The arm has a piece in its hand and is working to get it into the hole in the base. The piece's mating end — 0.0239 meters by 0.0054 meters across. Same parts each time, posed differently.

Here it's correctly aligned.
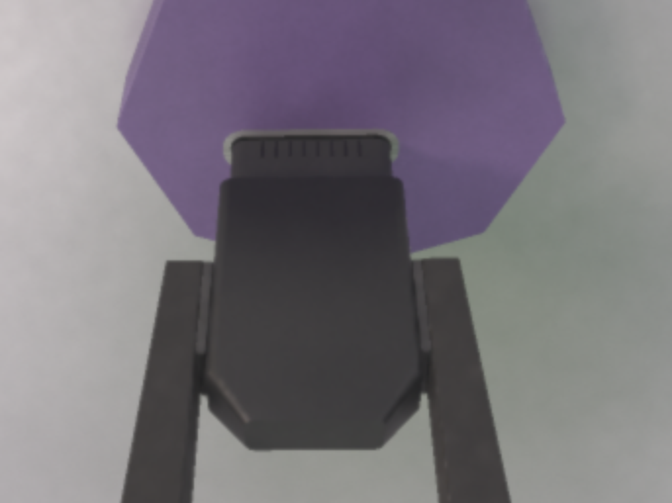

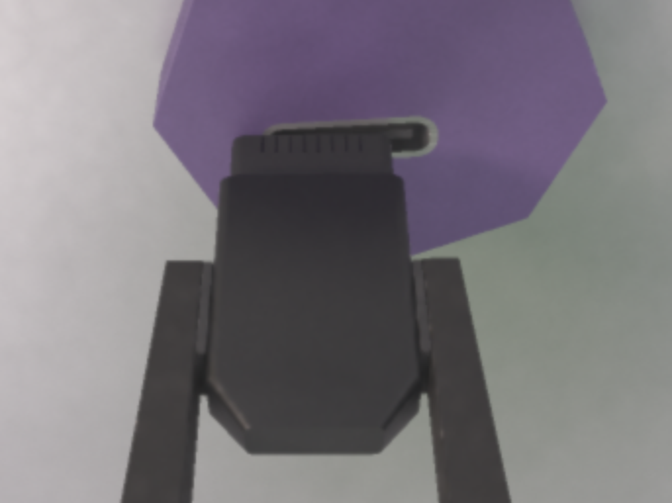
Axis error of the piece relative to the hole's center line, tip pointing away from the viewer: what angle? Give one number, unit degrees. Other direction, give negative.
-3
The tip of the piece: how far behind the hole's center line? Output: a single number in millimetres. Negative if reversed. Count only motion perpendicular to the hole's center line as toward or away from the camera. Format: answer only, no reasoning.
0.6
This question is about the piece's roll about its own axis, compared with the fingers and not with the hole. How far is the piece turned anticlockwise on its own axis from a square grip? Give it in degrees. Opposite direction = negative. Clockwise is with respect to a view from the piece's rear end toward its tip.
0
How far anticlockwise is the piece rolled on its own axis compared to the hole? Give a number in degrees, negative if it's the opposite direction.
-3
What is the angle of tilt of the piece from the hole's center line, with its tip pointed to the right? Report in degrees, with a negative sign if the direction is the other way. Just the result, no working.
0
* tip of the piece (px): [311, 146]
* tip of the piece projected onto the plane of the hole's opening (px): [311, 144]

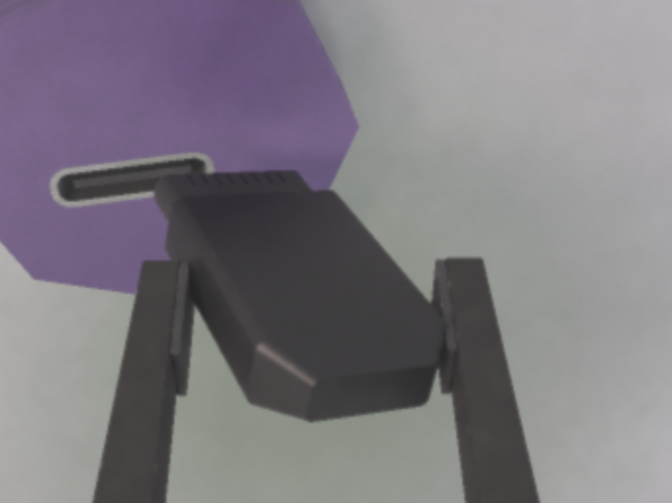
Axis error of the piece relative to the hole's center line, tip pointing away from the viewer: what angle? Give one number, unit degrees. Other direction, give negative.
6
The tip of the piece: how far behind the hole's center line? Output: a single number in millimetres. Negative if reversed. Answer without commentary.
-5.3
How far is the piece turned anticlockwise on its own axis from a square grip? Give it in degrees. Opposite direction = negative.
-12
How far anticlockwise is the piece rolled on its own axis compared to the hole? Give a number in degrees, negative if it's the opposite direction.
-14
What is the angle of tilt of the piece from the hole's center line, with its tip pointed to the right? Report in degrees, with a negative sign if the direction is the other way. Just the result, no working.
-13
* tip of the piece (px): [228, 186]
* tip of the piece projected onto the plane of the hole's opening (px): [219, 140]

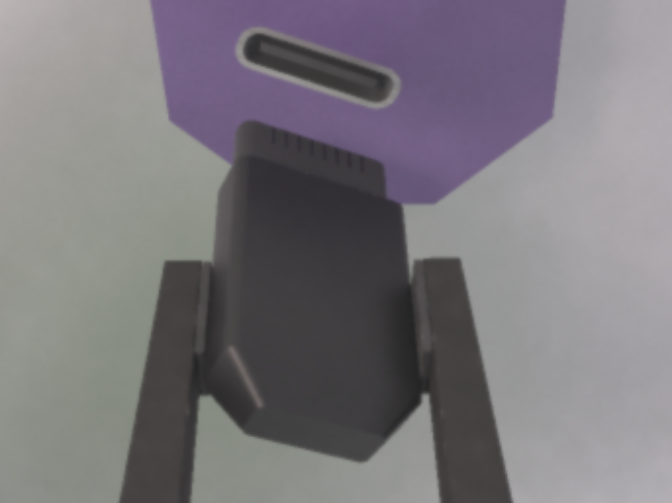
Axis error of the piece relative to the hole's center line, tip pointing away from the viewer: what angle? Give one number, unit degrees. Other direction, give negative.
-4
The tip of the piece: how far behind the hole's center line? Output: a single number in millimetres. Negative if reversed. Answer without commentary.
7.1
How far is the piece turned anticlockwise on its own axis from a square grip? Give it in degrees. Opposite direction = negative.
-24
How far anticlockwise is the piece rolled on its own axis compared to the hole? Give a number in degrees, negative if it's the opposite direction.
-4
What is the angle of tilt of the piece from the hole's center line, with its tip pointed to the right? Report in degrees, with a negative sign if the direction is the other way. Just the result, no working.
-4
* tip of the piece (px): [310, 152]
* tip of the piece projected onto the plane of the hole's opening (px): [314, 105]

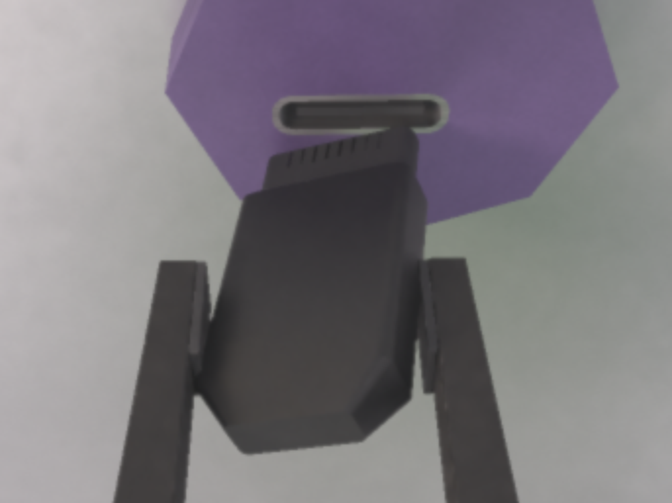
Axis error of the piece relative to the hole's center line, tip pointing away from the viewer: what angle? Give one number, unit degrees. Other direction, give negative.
3
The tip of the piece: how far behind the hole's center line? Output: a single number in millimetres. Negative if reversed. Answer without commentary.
4.3
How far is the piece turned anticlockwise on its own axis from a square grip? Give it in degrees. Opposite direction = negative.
22
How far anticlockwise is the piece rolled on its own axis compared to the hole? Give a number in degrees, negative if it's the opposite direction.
23
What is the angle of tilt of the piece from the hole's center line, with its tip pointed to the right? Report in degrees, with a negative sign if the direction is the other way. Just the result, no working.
8
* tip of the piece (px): [342, 152]
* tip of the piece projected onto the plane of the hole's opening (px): [341, 136]

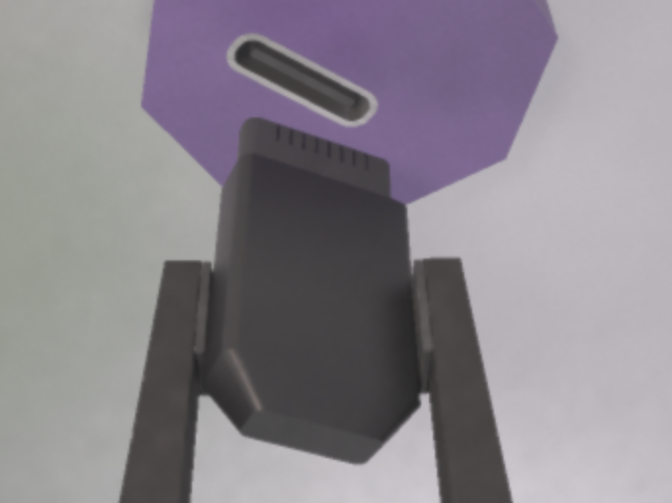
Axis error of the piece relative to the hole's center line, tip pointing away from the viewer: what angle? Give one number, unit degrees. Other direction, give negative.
-2
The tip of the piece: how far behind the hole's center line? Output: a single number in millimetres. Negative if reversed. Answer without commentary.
2.3
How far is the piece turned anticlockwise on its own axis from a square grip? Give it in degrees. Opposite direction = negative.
-24
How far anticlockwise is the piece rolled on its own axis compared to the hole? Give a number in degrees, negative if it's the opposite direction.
10
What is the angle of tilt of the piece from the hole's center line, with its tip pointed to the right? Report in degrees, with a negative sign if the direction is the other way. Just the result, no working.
1
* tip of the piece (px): [315, 149]
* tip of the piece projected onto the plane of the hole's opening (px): [314, 92]

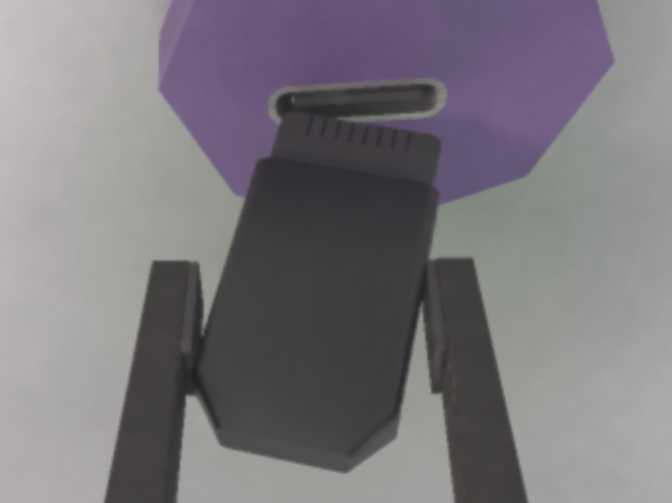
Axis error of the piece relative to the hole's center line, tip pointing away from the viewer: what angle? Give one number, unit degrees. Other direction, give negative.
-6
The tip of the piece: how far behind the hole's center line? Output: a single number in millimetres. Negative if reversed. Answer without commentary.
2.3
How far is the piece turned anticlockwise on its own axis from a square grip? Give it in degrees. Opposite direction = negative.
0
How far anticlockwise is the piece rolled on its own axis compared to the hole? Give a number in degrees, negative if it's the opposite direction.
0
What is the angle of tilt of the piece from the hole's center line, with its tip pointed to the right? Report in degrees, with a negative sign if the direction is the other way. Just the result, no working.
18
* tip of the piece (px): [361, 132]
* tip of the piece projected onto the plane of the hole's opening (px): [357, 113]

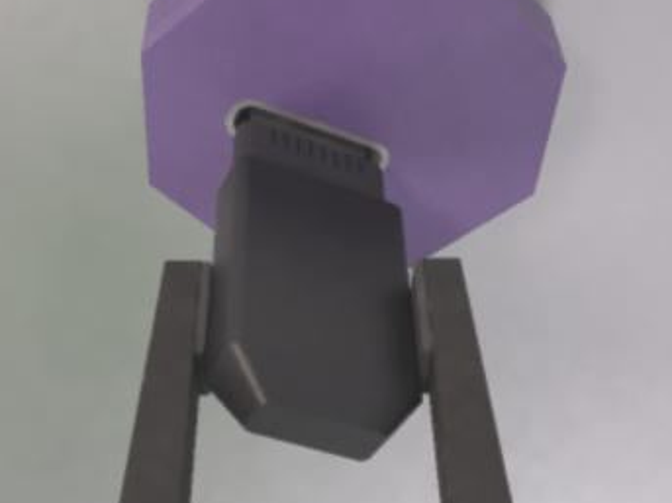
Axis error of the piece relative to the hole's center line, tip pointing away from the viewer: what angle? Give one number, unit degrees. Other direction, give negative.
0
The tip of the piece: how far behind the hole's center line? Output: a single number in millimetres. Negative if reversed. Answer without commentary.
0.0
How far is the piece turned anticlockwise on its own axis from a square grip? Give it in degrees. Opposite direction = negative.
-26
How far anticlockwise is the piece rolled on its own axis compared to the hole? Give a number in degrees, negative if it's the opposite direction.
0
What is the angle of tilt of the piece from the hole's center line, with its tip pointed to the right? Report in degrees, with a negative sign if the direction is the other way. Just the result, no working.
0
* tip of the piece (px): [309, 154]
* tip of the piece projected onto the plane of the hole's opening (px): [308, 141]
